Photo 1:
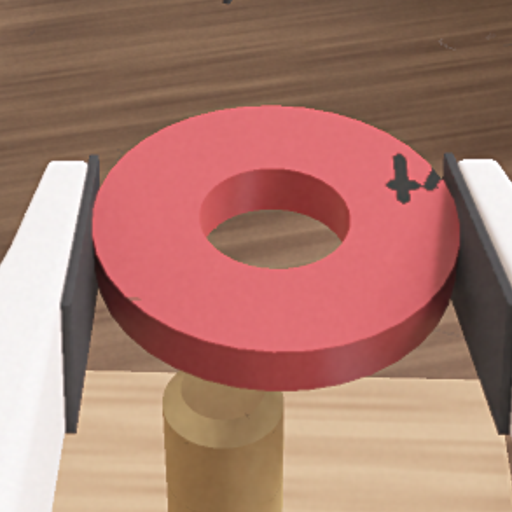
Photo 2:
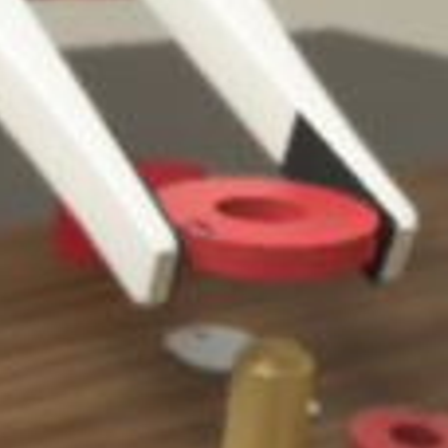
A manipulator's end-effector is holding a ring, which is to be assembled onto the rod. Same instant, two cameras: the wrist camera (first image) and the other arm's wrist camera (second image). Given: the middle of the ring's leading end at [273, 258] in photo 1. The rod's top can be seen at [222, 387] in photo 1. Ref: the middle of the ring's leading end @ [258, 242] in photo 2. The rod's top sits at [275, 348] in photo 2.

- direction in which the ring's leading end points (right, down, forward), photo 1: [0.02, 0.80, 0.60]
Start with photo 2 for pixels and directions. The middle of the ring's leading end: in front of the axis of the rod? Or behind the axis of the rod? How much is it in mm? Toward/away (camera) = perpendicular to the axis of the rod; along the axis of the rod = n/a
1.9 mm in front
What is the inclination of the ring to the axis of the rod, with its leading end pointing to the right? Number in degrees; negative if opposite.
1.5
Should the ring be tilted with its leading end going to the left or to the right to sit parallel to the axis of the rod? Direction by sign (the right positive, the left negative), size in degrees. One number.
-1.5
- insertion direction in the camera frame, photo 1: [0.04, 0.81, 0.58]
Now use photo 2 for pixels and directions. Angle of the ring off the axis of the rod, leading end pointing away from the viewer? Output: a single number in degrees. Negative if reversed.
-0.7
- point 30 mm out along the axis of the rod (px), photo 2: [301, 135]
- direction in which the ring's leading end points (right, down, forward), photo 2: [-0.02, 0.94, 0.34]
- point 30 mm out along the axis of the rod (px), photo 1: [217, 116]
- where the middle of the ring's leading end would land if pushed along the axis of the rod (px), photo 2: [245, 350]
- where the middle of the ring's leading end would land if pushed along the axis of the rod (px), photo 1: [272, 390]
